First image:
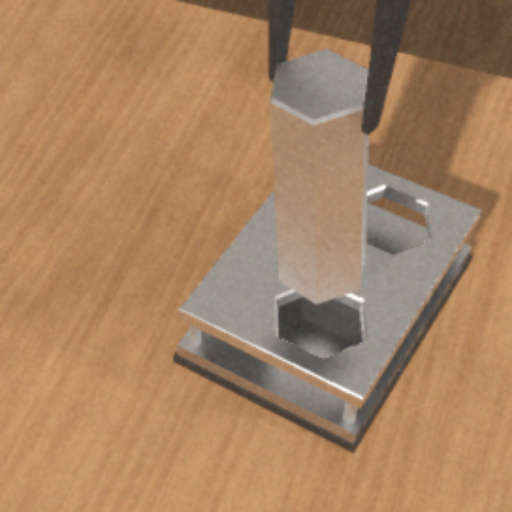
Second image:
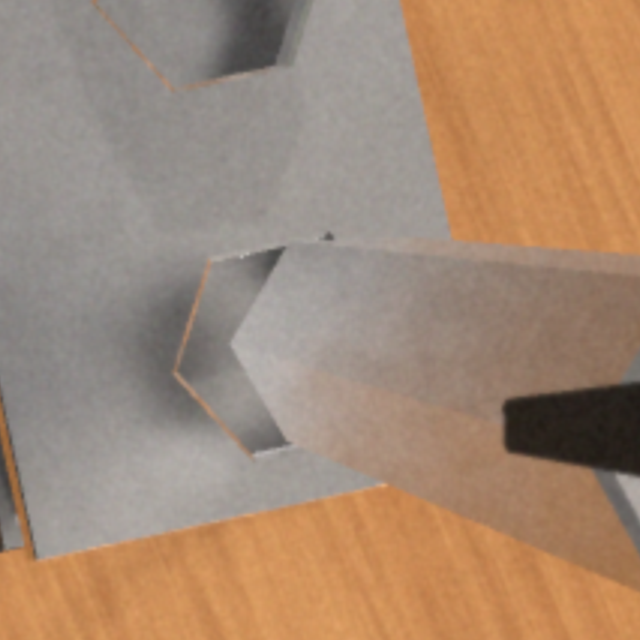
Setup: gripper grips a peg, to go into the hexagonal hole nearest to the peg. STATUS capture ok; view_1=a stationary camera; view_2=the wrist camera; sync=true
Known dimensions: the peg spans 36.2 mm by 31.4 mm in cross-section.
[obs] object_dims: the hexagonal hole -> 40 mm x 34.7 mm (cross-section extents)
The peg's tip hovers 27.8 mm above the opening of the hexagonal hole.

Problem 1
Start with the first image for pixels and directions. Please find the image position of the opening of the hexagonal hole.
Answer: [320, 318]

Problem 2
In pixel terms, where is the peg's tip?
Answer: [322, 268]

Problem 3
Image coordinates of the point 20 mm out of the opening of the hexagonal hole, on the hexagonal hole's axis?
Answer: [325, 285]

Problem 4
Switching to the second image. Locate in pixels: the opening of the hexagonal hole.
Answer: [291, 347]

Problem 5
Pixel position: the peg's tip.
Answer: [343, 339]

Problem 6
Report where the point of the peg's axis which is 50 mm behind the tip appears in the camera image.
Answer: [501, 376]

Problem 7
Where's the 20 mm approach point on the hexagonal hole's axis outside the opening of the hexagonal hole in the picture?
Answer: [340, 342]

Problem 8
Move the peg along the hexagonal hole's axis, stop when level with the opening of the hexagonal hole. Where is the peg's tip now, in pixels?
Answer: [275, 345]

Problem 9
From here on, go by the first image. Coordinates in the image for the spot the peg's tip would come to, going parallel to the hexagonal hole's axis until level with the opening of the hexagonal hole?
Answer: [315, 313]

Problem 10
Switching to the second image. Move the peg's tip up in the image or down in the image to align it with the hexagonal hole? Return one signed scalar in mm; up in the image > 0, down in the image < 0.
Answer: -1

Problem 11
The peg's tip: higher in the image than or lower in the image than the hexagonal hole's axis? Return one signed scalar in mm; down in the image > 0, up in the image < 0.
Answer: -1

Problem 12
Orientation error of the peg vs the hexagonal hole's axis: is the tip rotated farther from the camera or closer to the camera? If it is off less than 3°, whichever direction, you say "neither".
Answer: neither

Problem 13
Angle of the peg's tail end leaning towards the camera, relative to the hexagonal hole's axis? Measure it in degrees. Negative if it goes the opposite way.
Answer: 2

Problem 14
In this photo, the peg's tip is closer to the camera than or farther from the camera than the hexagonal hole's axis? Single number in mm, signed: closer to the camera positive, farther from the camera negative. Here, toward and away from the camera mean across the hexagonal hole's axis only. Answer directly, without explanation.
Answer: 3

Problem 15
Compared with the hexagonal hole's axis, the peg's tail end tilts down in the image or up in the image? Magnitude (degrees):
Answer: down, 8°

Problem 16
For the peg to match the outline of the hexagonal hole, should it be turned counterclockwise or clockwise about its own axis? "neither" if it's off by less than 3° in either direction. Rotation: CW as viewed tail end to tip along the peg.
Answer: counterclockwise

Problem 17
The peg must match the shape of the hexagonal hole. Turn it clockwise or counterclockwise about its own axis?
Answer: counterclockwise

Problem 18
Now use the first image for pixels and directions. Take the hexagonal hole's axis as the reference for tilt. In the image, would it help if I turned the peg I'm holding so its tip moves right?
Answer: No
